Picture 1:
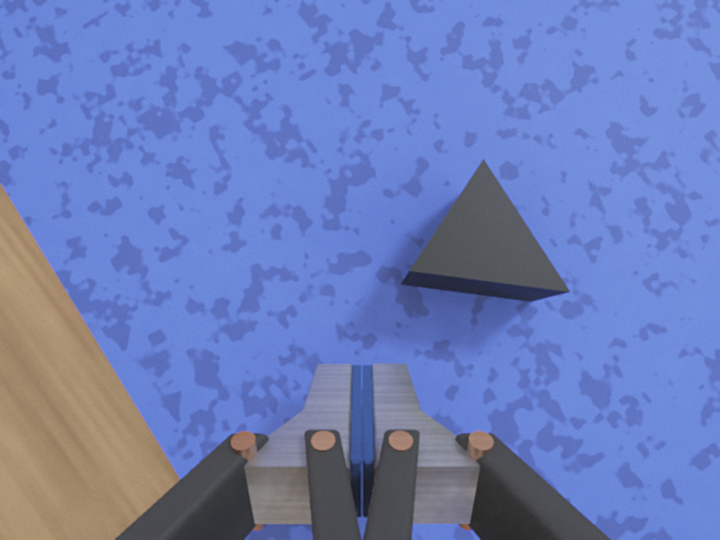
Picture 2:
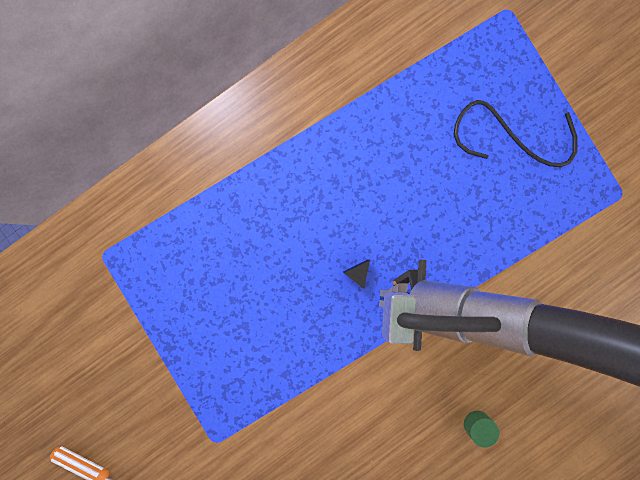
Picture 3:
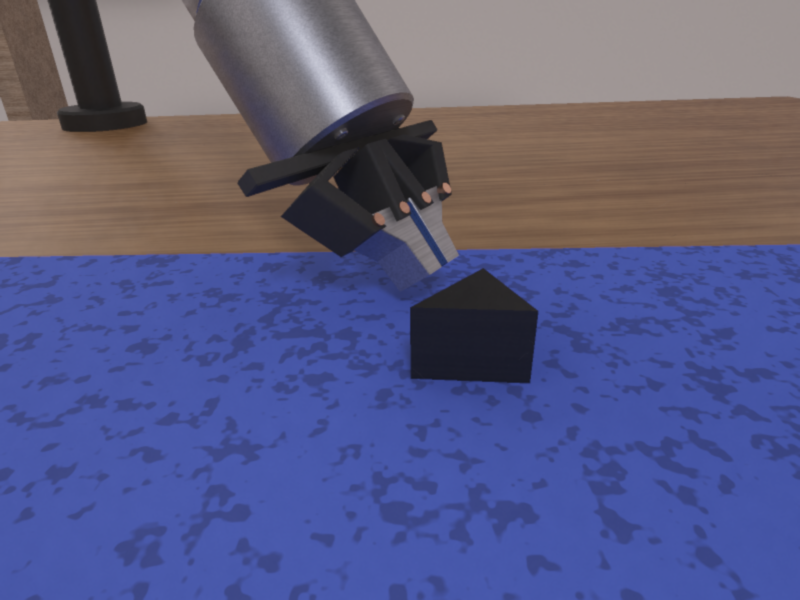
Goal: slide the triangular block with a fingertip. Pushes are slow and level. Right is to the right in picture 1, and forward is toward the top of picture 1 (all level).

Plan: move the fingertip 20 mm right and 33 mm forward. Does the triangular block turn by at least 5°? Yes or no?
Yes
